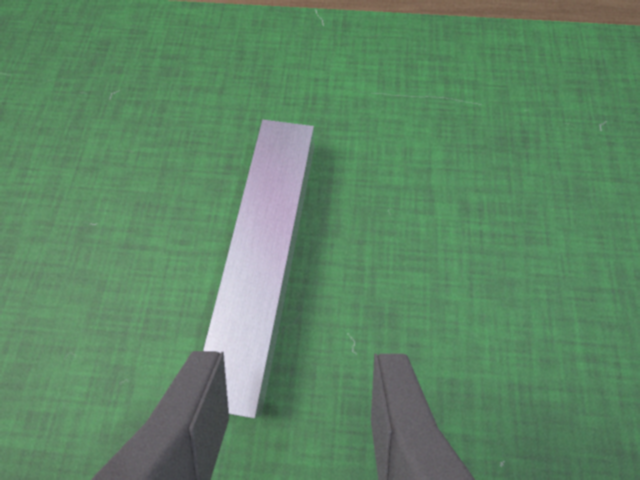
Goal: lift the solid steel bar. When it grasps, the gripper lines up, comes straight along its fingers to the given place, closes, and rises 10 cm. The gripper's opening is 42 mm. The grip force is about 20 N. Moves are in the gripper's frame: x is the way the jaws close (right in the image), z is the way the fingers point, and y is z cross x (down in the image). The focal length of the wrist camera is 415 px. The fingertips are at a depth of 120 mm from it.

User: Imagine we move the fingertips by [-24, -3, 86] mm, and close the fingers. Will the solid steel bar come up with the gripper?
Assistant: Yes

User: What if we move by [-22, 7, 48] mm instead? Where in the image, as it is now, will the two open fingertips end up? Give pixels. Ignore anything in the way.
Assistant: [200, 321] and [304, 322]

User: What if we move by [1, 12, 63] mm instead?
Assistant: [263, 313] and [358, 314]

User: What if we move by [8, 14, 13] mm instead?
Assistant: [264, 395] and [391, 397]
